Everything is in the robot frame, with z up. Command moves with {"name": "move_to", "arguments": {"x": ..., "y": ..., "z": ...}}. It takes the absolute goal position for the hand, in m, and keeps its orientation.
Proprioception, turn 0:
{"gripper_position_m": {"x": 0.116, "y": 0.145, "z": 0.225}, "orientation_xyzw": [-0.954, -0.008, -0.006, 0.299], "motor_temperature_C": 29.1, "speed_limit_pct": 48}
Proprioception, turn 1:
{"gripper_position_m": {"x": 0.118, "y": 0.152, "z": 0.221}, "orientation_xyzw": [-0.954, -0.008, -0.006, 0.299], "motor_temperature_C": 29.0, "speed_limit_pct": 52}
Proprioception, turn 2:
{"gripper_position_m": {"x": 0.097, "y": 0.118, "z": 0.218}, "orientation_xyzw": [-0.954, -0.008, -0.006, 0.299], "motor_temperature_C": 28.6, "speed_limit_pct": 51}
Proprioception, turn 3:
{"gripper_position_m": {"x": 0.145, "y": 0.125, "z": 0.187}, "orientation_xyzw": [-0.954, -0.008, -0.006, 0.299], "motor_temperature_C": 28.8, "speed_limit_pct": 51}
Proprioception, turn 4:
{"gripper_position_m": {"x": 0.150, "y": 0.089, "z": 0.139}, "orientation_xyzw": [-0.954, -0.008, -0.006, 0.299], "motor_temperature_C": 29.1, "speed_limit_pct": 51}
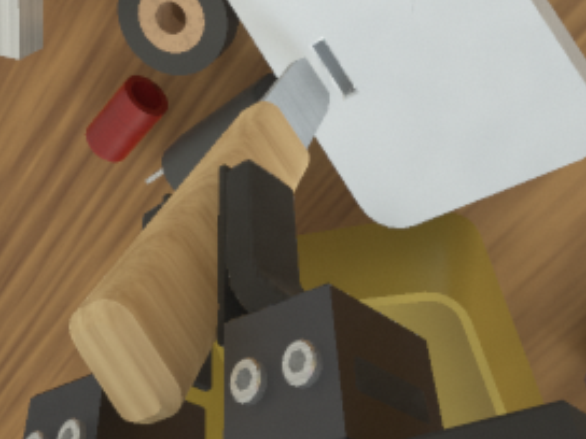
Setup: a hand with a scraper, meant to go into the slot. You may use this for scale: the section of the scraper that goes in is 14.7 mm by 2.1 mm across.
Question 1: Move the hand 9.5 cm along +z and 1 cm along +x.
{"name": "move_to", "arguments": {"x": 0.160, "y": 0.089, "z": 0.234}}
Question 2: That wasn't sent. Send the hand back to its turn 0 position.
{"name": "move_to", "arguments": {"x": 0.116, "y": 0.145, "z": 0.225}}
